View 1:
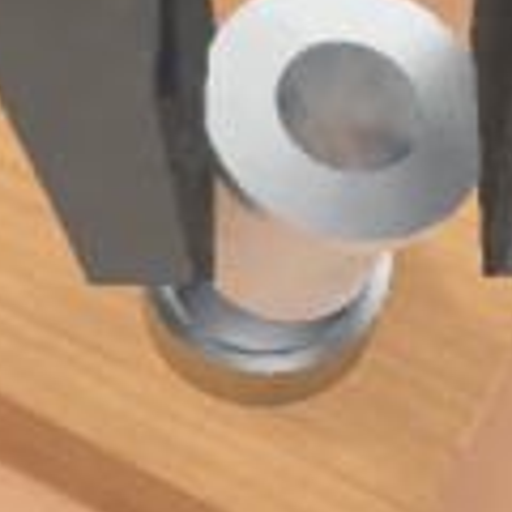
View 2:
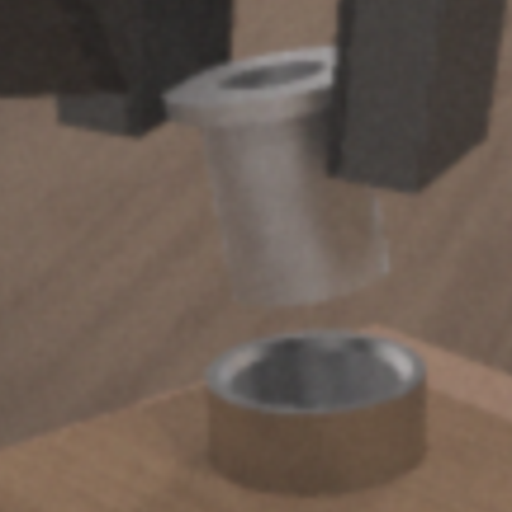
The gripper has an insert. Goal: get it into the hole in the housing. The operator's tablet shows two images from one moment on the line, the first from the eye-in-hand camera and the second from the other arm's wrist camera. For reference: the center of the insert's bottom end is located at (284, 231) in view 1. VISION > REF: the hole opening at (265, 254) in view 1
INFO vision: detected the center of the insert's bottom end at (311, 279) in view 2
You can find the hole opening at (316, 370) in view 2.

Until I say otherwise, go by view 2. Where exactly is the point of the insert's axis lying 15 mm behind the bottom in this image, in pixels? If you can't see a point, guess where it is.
(282, 127)
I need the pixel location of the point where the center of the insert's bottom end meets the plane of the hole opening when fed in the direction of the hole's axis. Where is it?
(314, 362)
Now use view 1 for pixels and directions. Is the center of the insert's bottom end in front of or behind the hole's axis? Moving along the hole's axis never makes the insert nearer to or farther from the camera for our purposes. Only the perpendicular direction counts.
In front
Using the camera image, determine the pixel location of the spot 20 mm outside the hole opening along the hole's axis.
(280, 139)
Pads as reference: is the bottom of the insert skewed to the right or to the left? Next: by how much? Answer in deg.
15° left
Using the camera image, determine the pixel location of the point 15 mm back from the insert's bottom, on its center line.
(331, 141)
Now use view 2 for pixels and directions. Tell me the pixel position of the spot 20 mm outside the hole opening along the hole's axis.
(309, 169)
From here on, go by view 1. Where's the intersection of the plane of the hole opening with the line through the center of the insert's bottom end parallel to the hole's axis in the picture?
(278, 275)
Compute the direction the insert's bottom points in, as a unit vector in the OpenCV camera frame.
[-0.24, 0.40, 0.88]
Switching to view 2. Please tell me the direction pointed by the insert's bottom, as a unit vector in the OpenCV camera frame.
[0.16, 0.96, 0.21]
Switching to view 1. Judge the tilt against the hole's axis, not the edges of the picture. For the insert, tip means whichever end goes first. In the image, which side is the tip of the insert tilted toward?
Left
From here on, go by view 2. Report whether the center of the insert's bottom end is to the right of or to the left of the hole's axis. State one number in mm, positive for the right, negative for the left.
0
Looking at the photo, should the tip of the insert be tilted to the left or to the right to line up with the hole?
To the left.
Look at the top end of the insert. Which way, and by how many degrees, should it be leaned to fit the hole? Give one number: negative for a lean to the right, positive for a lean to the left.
-8°
